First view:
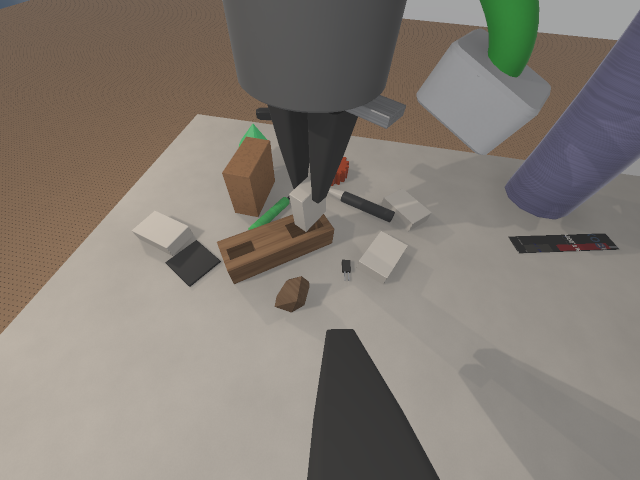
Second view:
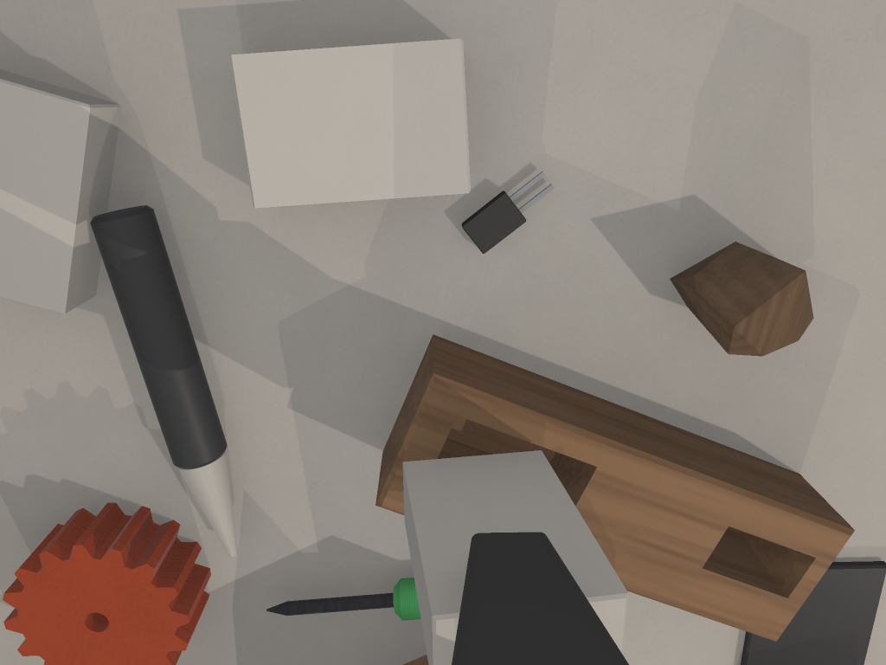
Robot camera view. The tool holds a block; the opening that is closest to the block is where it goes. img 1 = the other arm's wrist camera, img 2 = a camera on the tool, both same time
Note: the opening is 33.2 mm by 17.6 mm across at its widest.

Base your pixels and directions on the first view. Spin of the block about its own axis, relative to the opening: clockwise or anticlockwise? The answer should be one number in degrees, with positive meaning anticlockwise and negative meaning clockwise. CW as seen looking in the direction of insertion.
23
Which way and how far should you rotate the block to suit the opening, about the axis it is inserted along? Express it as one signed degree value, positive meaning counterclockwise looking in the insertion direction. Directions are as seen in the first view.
-23°
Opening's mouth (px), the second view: (511, 474)
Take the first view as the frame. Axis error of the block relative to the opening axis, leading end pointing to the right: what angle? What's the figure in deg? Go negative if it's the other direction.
4
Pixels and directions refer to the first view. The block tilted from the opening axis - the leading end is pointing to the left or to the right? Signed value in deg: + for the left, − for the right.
-4
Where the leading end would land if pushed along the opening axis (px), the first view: (310, 220)
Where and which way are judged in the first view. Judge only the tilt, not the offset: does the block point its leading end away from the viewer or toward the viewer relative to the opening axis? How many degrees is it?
7 degrees away
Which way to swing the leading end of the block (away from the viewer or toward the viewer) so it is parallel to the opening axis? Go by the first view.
Toward
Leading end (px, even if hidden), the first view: (310, 218)
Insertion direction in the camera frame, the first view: [-0.04, 0.58, 0.82]
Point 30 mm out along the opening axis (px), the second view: (531, 566)
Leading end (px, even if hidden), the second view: (472, 484)
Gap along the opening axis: 3.8 mm
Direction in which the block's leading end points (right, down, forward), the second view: [-0.15, -0.30, 0.94]
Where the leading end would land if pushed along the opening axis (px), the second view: (471, 474)
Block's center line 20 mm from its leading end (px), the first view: (309, 205)
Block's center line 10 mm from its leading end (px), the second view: (482, 510)
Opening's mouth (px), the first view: (304, 225)
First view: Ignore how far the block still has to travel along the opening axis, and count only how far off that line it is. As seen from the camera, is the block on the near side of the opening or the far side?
far
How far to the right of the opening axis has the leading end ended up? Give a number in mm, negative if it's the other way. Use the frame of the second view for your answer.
-8.6
